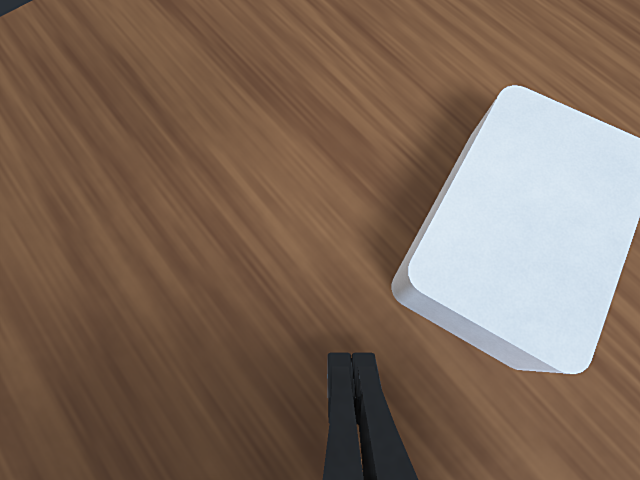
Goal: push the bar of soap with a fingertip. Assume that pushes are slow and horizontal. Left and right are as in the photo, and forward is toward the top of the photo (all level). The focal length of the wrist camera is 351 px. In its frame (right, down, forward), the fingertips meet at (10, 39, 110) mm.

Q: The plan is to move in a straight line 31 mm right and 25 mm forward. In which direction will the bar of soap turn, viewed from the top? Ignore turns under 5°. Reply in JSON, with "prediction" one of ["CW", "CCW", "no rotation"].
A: {"prediction": "no rotation"}

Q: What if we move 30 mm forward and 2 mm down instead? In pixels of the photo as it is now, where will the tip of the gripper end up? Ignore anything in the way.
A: (347, 271)
